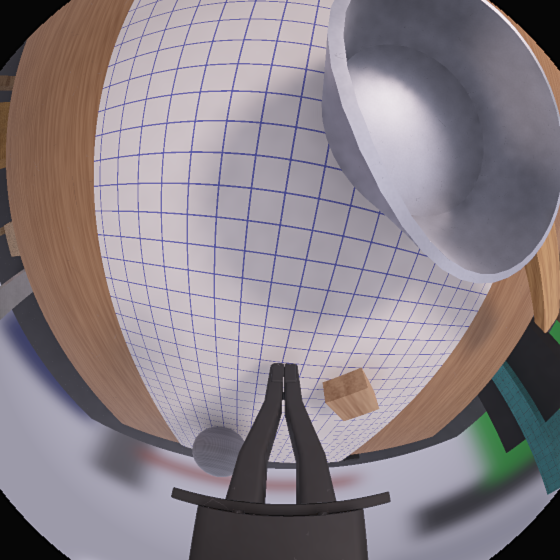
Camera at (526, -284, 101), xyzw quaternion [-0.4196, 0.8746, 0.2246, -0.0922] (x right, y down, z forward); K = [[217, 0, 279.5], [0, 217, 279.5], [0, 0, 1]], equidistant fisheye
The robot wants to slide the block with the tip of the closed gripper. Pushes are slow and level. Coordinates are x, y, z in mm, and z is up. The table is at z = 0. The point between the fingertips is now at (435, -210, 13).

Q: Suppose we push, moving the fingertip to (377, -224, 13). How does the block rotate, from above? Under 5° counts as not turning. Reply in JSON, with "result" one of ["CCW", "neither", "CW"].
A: {"result": "CCW"}

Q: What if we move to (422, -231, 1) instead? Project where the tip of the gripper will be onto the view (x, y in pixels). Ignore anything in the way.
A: (319, 358)
